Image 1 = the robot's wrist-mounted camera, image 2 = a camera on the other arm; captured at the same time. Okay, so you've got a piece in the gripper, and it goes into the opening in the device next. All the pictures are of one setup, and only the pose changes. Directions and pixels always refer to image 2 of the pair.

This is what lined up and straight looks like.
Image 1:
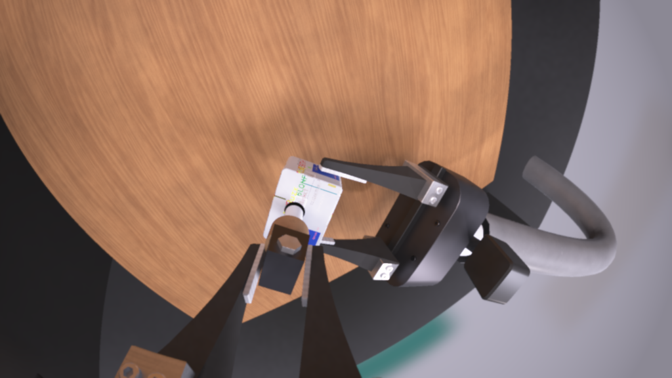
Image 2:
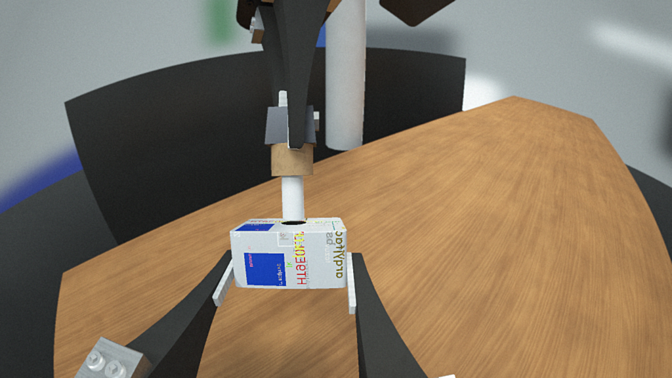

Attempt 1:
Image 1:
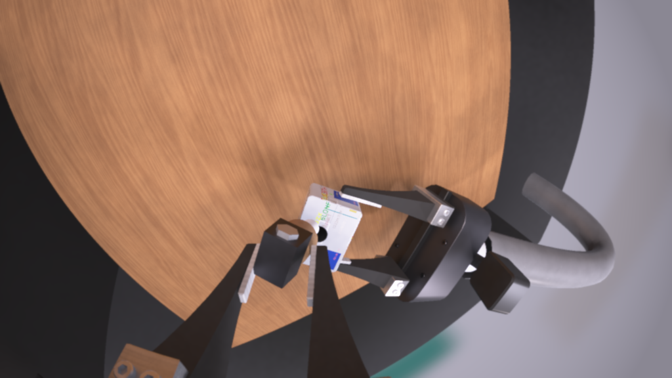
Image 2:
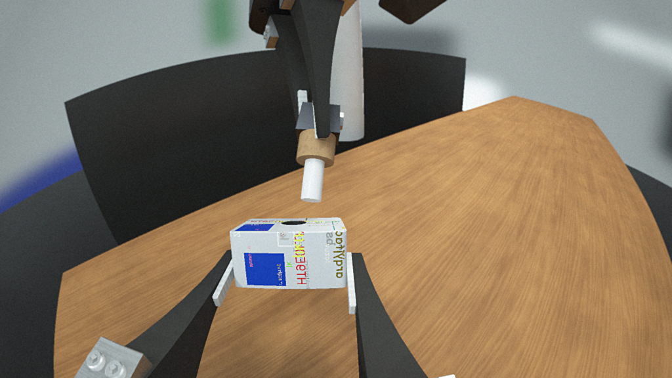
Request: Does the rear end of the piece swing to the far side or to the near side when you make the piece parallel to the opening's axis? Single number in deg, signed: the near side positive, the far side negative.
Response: 16

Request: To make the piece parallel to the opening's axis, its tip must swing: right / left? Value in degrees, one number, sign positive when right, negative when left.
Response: 8

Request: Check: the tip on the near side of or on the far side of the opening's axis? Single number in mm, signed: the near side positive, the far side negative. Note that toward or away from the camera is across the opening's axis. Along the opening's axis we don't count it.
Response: -6.3

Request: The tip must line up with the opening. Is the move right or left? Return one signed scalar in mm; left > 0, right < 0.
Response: 8.5

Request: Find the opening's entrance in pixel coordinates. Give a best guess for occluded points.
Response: (293, 222)

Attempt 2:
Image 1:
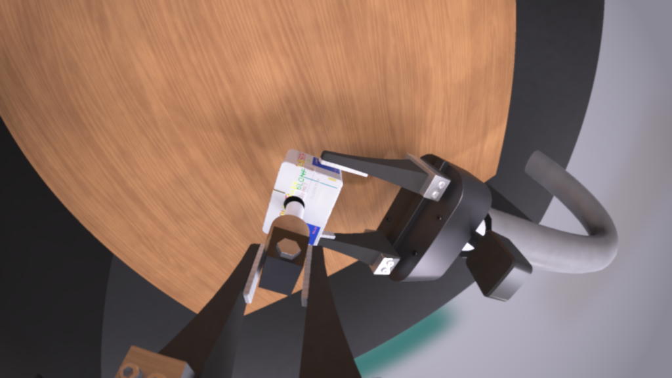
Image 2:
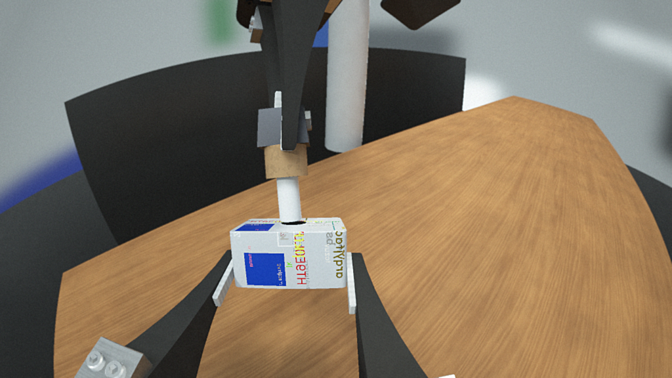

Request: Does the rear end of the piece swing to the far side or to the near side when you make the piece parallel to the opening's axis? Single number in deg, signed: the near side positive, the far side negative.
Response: 0

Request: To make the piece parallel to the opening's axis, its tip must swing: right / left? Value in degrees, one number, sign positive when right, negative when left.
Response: -3

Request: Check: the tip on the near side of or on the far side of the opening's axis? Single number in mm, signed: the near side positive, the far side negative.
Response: 0.9

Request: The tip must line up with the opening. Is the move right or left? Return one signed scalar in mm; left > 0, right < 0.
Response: -1.2

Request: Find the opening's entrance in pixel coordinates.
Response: (293, 222)

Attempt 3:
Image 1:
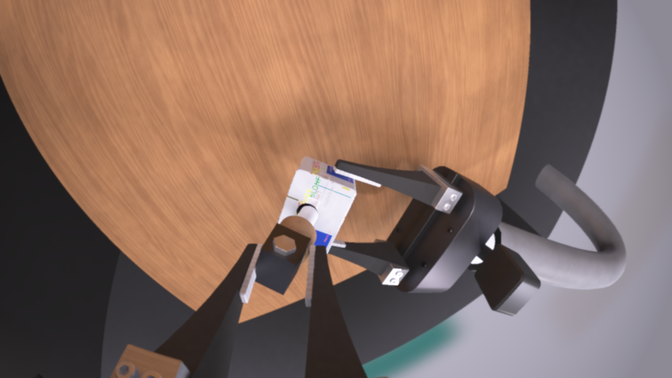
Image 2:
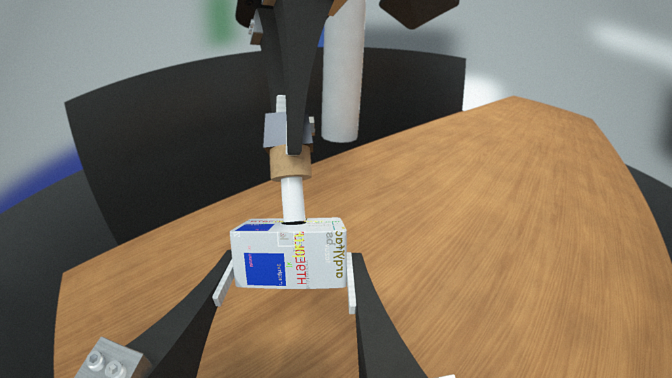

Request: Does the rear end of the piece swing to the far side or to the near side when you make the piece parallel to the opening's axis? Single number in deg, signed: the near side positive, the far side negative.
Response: 10

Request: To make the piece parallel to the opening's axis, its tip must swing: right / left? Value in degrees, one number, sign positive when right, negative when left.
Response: -3

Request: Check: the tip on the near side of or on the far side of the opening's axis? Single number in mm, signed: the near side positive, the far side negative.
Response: 1.4

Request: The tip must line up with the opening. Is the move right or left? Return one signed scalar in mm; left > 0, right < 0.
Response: 0.5

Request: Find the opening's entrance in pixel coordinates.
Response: (293, 222)
